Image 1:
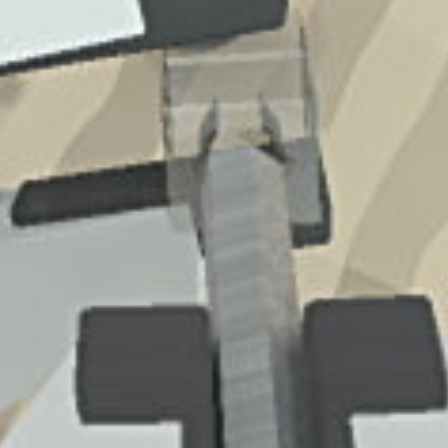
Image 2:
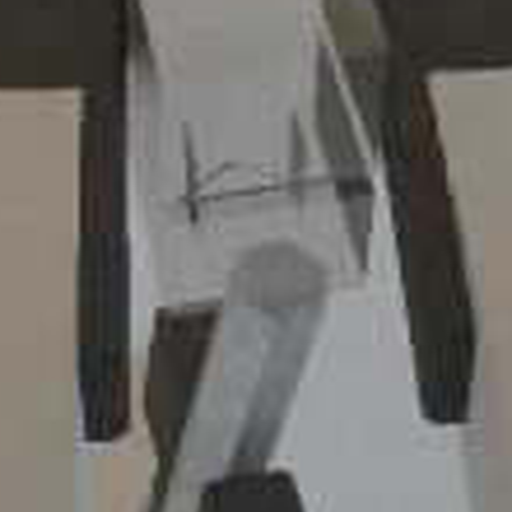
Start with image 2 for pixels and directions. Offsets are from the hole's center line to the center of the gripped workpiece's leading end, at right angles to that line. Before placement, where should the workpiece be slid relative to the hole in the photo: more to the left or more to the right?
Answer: It should be slid more to the left.
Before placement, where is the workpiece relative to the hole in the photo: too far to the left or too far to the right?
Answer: It's too far to the right.
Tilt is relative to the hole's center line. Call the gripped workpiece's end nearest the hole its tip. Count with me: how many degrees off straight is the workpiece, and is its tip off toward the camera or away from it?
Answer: 2 degrees, away from the camera.
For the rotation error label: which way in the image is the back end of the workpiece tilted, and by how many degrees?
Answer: Left, 9°
